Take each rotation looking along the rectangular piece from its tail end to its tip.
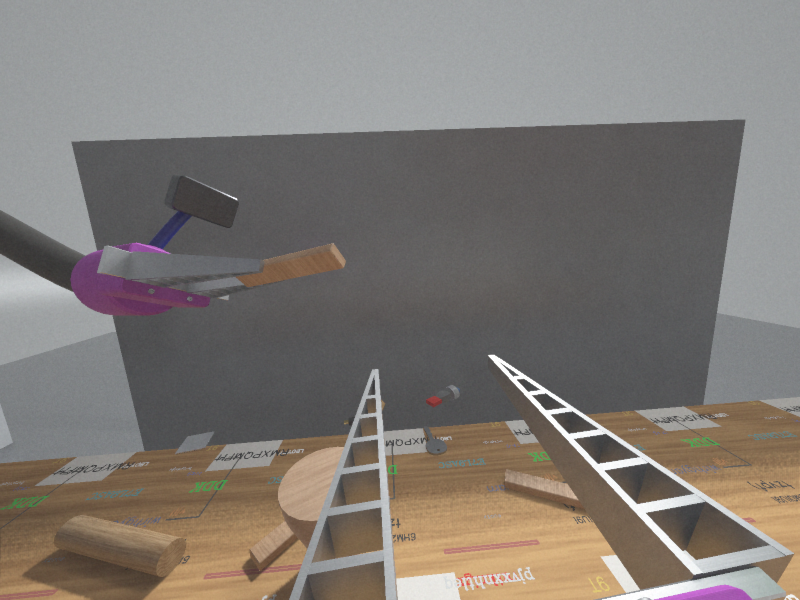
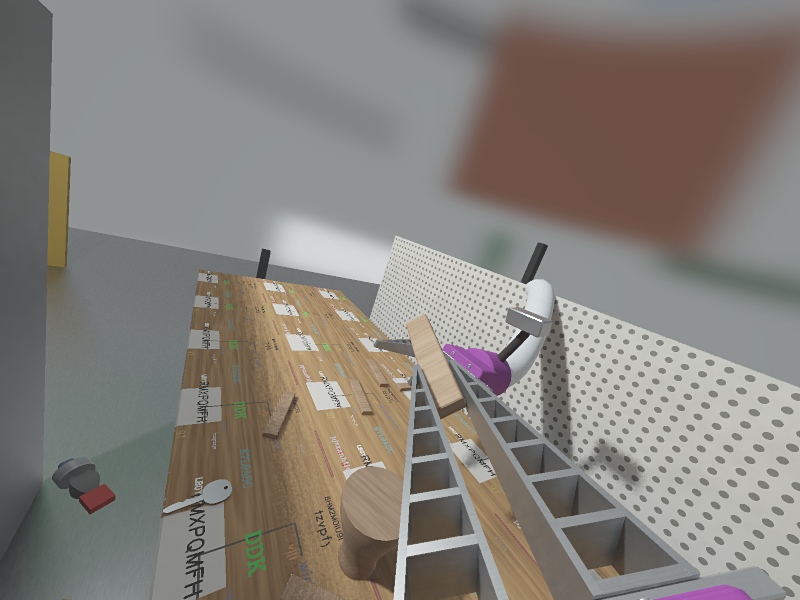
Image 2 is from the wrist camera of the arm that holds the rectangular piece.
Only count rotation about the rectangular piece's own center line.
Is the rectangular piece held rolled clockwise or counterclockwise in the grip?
counterclockwise
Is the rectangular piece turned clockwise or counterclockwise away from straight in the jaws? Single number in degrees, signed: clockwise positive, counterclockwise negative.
-25
